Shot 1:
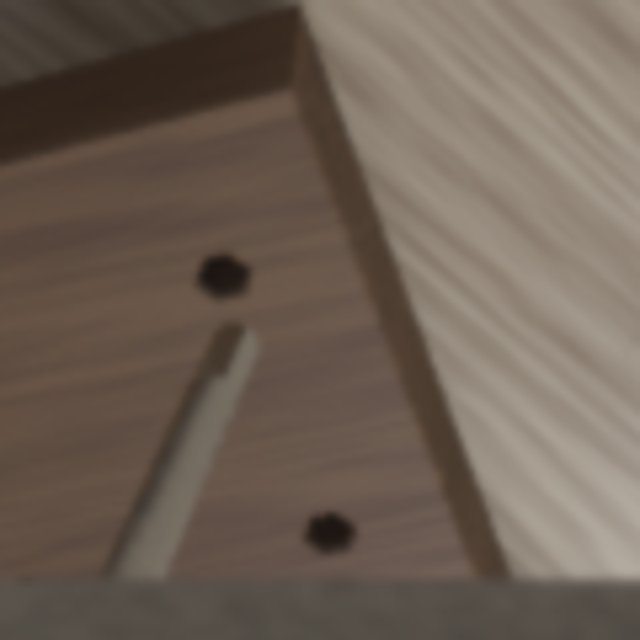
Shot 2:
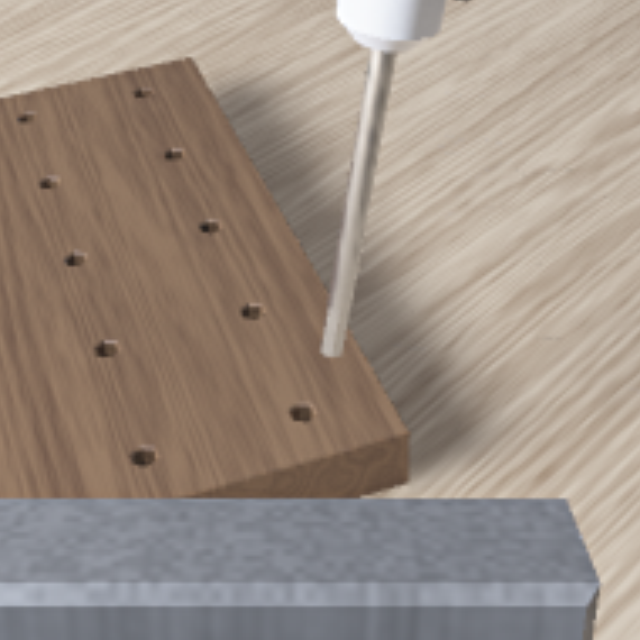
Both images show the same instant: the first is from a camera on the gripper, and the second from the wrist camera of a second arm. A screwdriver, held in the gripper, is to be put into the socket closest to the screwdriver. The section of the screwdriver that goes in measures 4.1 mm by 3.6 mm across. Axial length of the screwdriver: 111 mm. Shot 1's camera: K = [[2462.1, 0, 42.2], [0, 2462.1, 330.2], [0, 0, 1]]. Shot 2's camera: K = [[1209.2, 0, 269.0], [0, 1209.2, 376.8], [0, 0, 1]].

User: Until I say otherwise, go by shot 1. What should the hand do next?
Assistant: Swing the screwdriver's tail end 8° to the right and 9° away from the viewer, pivoting on its tip. Turn it 20° anticlockwise, as seen from its tail end. Move the screwdriver 1.9 mm to the left and 5.9 mm away from the viewer. Then push it straight in.
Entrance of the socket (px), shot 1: (222, 276)
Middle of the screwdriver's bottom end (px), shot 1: (235, 341)
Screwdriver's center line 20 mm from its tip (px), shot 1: (183, 459)
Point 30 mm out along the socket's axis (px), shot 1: (192, 493)
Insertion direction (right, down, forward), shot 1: [0.14, -0.59, 0.80]
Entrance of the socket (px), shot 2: (302, 412)
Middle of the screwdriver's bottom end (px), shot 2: (331, 352)
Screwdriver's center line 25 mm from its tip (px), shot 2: (352, 228)
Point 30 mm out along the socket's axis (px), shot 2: (295, 288)
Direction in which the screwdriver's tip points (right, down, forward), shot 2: [-0.11, 0.80, 0.60]
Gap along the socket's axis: 17.3 mm
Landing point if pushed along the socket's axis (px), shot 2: (333, 420)
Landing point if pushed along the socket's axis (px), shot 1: (250, 224)

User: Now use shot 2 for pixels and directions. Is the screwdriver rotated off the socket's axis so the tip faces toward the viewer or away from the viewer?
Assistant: Toward
